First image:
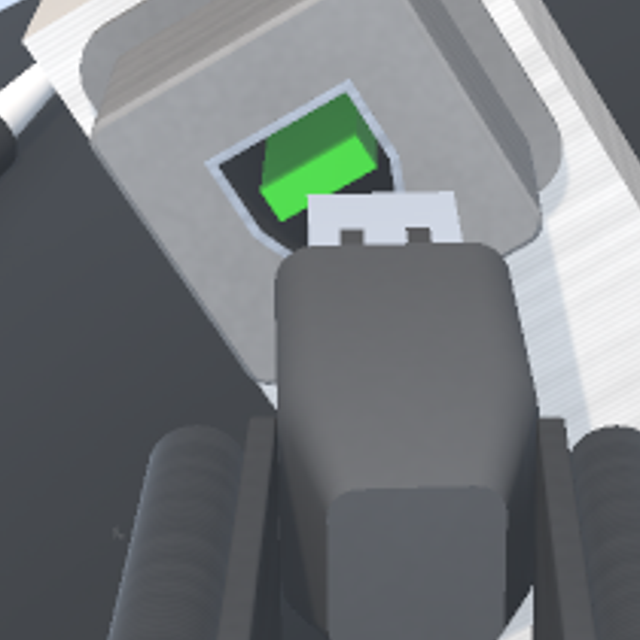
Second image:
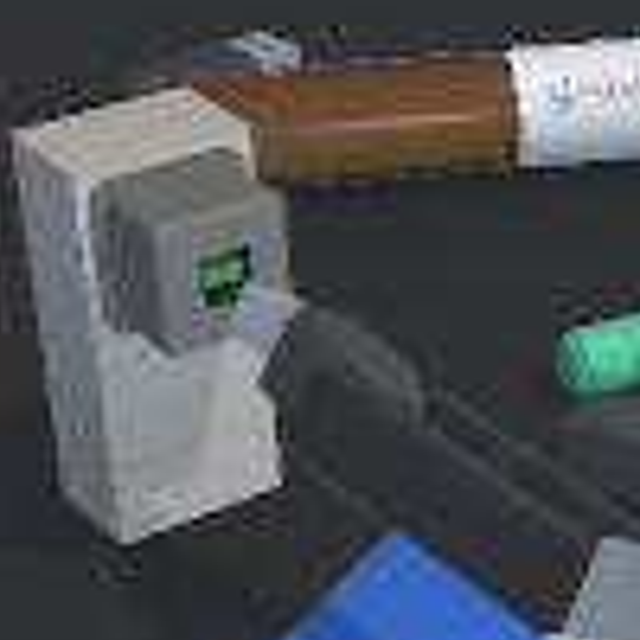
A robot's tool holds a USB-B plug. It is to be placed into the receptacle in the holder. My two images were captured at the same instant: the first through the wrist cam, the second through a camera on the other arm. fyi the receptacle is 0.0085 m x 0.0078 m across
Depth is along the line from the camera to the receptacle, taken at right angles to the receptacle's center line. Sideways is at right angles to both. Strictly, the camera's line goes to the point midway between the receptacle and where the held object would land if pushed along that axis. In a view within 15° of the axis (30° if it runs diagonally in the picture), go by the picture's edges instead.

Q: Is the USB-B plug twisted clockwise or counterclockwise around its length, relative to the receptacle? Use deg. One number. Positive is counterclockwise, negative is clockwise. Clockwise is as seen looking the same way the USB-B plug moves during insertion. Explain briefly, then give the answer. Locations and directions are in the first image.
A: Across its tip, its midline runs from (307,252) to (452,249)
Matched to the receptacle, that would run from (318,285) to (442,216)
So it's rolled about 31° clockwise
Final answer: -31
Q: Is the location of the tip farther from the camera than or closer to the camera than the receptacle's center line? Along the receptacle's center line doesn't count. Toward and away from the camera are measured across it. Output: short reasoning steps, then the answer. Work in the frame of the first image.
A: The first image: tip at (380,250), receptacle at (318,184)
The second image: tip at (256,311), receptacle at (226,277)
Let g be the gap along the axis, d the offset away from the first image's camera, and s the offset to the right in the first image
s ≈ 3.6 mm
In the first image it looks 3.5 mm out along the axis: 0.34 g + 0.94 d - 0.04 s = 3.5
In the second image it looks 5.7 mm out along the axis: 0.62 g + 0.18 d + 0.76 s = 5.7
Solving: g = 4.1 mm, d = 2.4 mm
Final answer: Farther
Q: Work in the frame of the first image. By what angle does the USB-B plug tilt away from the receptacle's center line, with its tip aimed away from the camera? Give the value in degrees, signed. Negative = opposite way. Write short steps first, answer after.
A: Tip at (380,250)
30 mm back along its center line: (414,547)
If it were straight, that would be at (381,501)
The difference has a component of 46.3 px farther from the camera
At about 20.12 px/mm, that's 46.3 / 20.12 = 2.3 mm
Its back end leans asin(2.3 / 30) = 4° that way, so its tip points closer to the camera
Final answer: -4
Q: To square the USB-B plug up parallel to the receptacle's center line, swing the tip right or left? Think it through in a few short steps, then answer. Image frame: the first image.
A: Tip at (380,250)
30 mm back along its center line: (414,547)
If it were straight, that would be at (381,501)
The difference has a component of 34.6 px right
At about 22.71 px/mm, that's 34.6 / 22.71 = 1.5 mm
Its back end leans asin(1.5 / 30) = 3° that way, so its tip points left
Final answer: Right
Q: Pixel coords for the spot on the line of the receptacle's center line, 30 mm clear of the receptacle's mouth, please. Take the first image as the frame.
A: (303,411)
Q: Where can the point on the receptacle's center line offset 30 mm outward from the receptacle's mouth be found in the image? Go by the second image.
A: (351,365)
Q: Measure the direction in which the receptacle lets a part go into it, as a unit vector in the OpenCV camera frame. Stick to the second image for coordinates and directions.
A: [-0.65, -0.46, 0.60]
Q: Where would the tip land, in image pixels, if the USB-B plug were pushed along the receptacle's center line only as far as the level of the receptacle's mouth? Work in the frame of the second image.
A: (240,299)
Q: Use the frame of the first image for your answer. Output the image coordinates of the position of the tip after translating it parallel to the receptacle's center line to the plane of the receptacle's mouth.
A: (380,224)
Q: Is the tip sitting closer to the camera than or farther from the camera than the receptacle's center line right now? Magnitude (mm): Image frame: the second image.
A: Farther, 4.0 mm
